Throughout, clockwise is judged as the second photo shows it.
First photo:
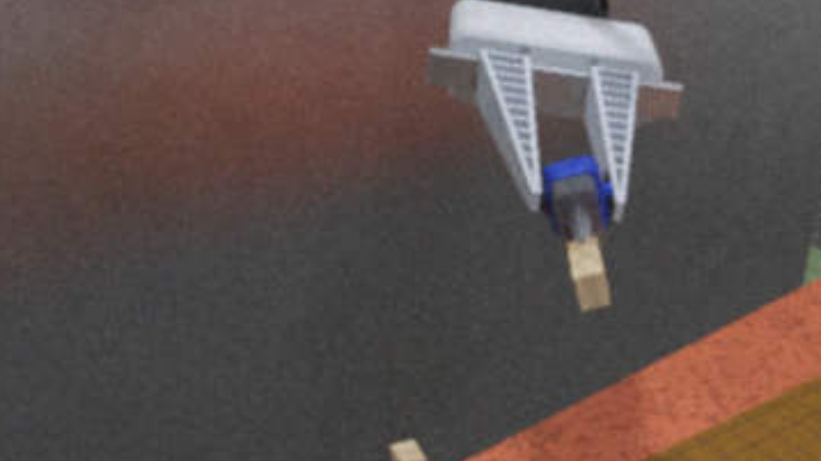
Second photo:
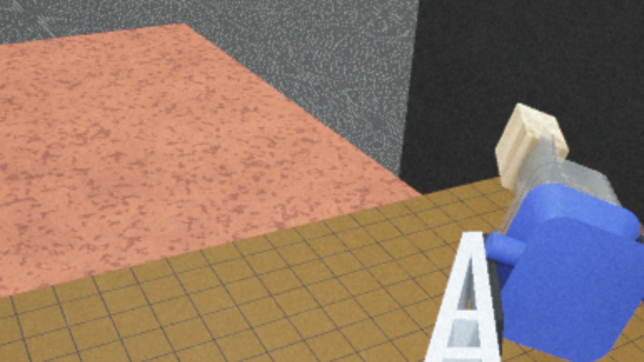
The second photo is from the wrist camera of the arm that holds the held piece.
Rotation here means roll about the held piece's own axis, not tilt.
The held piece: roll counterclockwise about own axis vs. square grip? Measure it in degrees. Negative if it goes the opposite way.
-22

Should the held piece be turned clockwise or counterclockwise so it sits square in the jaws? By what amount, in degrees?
Counterclockwise, 22 deg
